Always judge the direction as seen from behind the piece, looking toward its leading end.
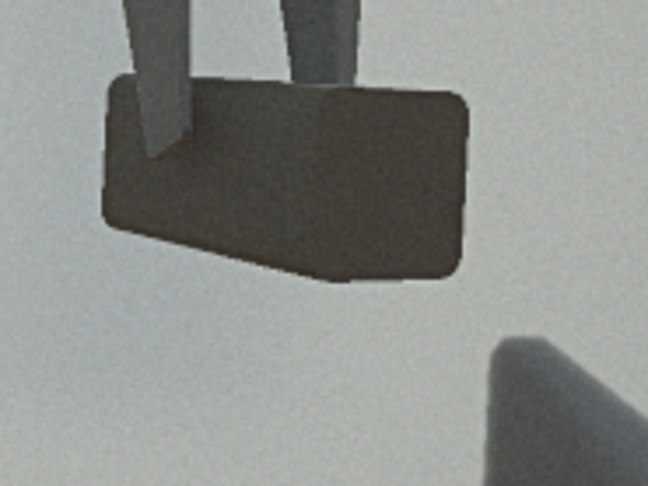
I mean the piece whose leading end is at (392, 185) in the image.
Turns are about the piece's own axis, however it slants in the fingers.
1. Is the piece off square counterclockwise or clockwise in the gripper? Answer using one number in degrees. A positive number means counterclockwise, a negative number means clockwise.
-15
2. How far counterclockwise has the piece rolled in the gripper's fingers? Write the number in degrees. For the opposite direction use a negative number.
-15
